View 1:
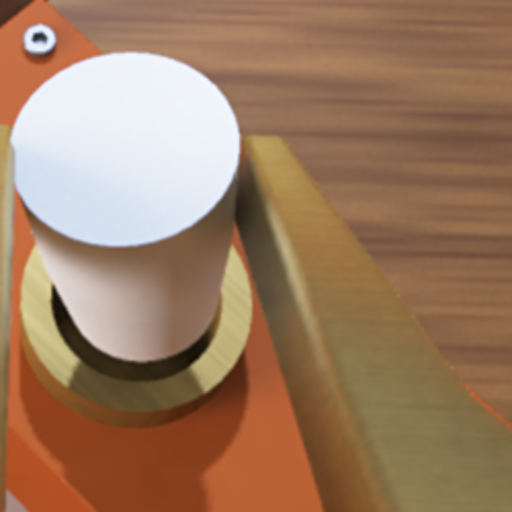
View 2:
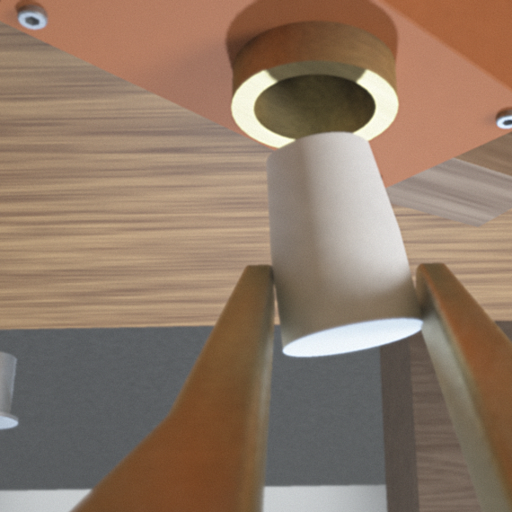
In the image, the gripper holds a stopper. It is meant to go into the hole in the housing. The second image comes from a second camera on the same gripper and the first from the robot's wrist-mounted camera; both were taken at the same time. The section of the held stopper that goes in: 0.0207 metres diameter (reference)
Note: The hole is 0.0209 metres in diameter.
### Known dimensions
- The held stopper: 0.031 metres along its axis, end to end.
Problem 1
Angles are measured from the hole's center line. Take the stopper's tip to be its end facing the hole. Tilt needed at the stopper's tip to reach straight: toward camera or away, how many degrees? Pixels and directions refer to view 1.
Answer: Away, 5°

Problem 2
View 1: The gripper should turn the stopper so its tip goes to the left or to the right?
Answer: So the tip goes to the left.

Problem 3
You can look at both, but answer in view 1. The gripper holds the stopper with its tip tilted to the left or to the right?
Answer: The tip is tilted to the right.

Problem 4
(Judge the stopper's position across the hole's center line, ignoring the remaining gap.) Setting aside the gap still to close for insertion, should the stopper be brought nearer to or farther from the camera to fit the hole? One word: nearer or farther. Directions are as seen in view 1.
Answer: farther

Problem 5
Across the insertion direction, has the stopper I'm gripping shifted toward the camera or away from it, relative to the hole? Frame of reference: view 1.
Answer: It has shifted toward the camera.
